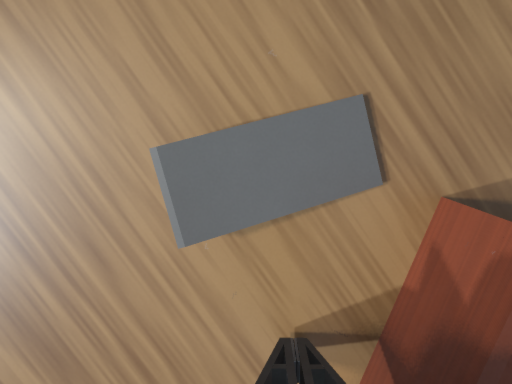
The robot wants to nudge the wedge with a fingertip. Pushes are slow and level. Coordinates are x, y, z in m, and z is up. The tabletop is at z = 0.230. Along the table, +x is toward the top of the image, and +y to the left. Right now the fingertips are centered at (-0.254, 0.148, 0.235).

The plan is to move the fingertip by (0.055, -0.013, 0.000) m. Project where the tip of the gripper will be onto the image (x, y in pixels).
(337, 177)

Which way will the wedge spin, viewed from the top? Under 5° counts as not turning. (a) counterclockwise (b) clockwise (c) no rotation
a
